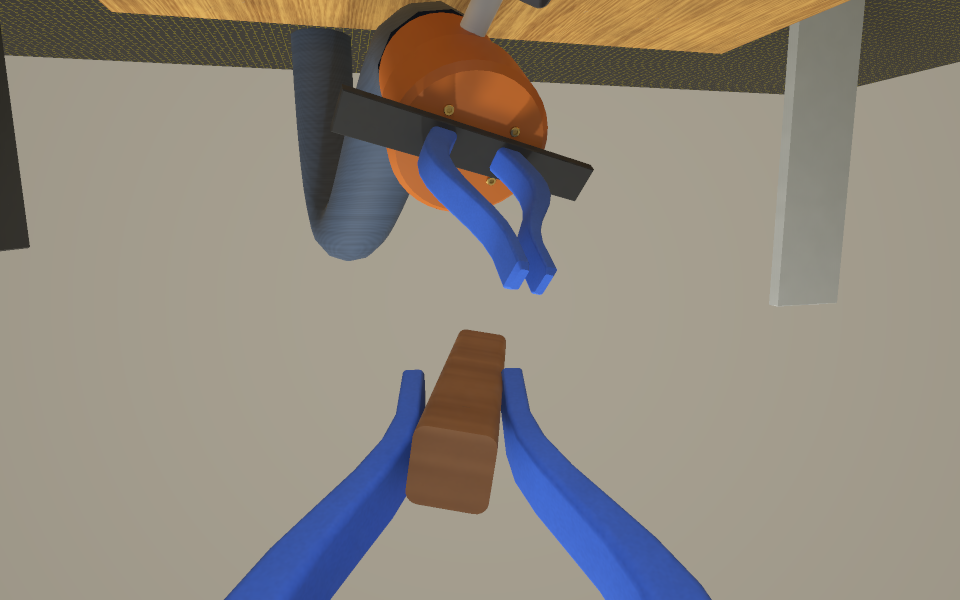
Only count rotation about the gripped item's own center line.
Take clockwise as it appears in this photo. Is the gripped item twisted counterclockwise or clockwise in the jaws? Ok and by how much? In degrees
9° clockwise
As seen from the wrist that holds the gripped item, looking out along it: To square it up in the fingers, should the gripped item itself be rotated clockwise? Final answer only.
No
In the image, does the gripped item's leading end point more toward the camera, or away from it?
Away
